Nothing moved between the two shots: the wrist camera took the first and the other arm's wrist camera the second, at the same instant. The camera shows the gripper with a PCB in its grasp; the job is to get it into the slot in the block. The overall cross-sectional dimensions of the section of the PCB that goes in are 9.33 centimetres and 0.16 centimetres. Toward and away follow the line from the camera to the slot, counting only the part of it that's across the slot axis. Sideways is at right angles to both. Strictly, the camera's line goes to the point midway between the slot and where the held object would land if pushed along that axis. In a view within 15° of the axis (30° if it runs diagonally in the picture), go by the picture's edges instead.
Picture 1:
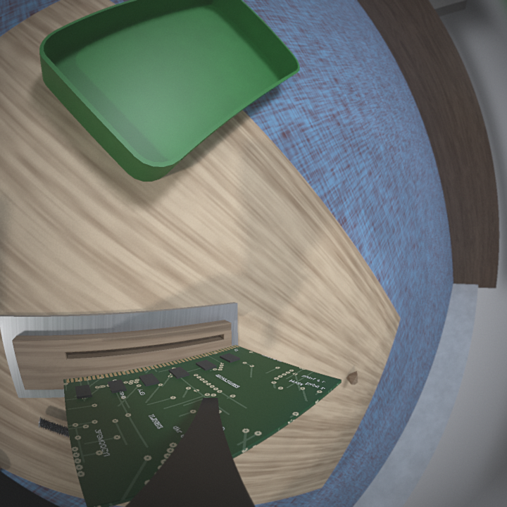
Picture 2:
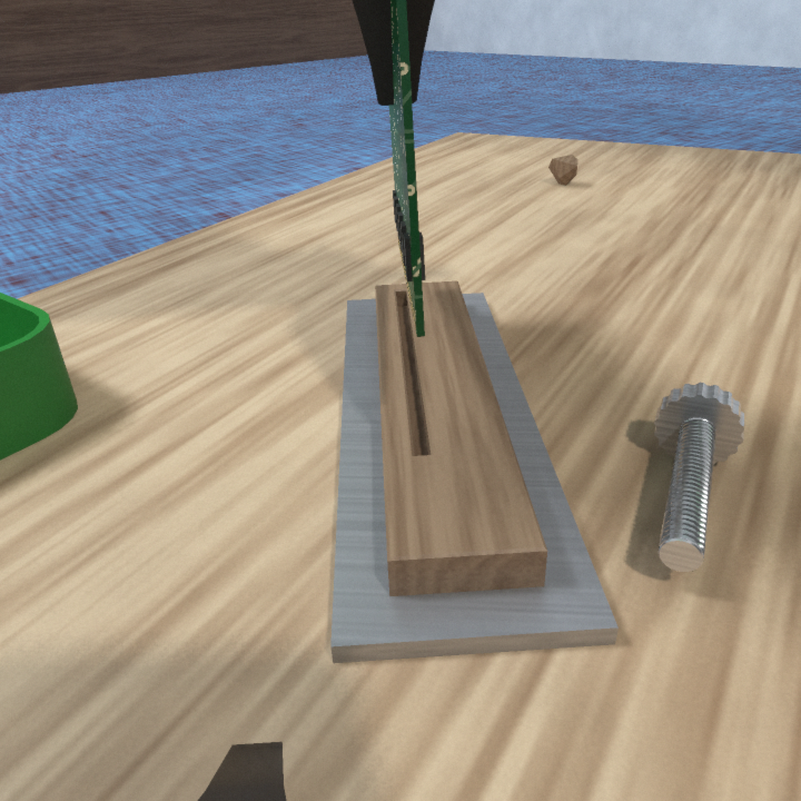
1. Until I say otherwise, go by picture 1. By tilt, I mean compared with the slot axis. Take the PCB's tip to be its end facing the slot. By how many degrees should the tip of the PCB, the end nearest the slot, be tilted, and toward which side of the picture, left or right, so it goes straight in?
6.9° to the right
